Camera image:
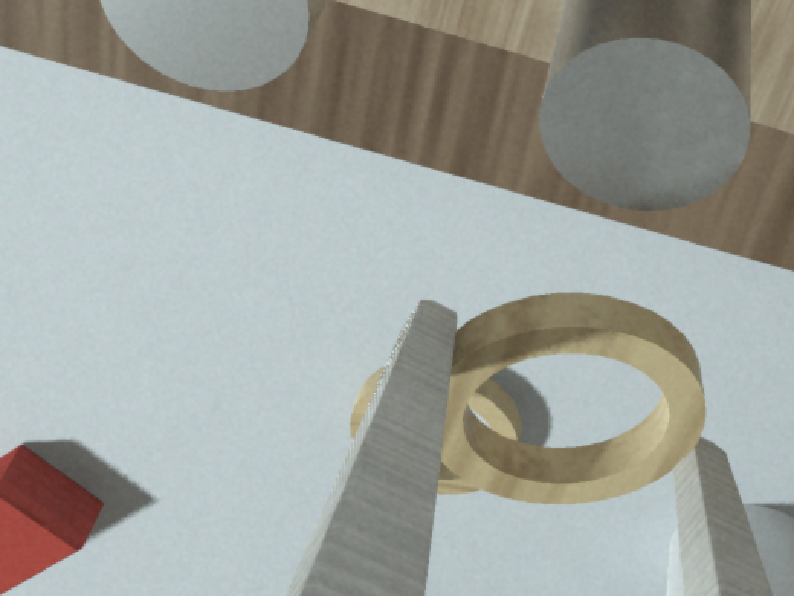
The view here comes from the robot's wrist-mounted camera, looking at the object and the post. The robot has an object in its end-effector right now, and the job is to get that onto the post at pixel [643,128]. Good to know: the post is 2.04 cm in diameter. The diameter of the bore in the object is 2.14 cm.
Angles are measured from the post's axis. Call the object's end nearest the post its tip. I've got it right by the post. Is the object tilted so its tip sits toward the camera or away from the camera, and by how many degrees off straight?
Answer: Tip toward the camera, 3°
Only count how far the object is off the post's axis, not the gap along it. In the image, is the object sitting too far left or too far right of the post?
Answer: Left
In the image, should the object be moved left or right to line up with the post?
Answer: Right
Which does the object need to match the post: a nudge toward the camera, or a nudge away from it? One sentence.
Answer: It needs a nudge toward the camera.
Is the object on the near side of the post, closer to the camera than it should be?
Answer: No
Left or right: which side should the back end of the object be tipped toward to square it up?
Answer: Left
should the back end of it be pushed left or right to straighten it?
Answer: left
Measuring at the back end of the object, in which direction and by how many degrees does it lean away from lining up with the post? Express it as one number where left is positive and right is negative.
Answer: -9°
